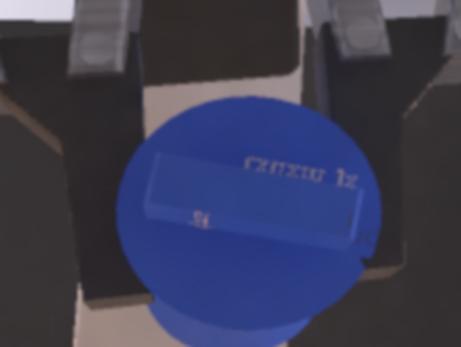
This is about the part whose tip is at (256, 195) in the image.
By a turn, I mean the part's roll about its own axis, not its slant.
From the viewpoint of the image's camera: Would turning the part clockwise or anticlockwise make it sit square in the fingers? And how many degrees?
anticlockwise, 15.8°
